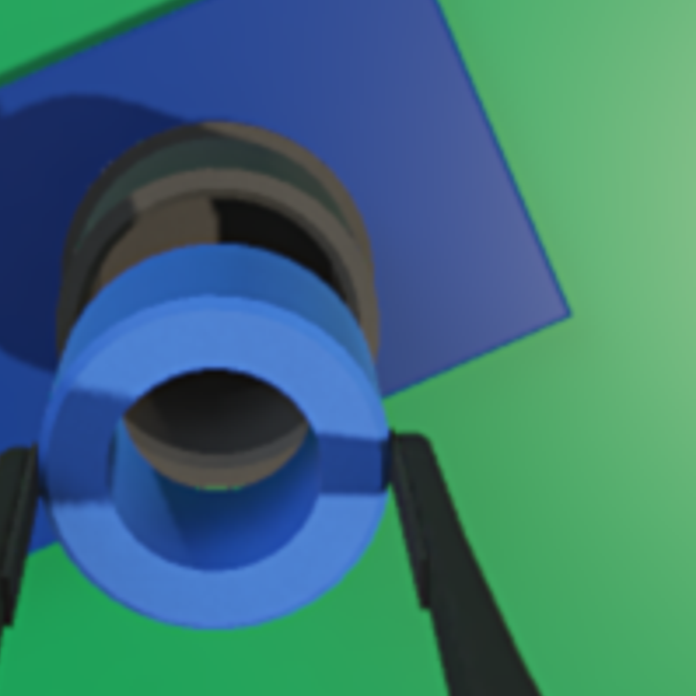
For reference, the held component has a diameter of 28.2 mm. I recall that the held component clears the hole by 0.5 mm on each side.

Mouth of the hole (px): (218, 329)
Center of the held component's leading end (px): (217, 398)
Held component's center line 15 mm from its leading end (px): (214, 470)
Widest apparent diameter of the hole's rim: 264 px
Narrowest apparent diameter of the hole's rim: 257 px
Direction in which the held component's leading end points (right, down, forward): [-0.02, -0.17, 0.99]
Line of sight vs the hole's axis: 14°
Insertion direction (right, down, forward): [-0.04, -0.07, 1.00]
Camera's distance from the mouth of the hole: 18.0 cm
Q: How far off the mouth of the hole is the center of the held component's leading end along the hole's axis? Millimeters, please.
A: Unclear when looking along the axis: roughly 19 to 38 mm. A side view would help.
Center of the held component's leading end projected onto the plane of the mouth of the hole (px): (216, 304)
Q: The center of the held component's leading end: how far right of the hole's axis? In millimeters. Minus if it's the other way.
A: -0.2
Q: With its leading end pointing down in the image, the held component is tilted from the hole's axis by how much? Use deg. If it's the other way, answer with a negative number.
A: -5
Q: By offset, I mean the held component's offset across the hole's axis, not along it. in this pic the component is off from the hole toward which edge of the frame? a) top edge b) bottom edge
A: a
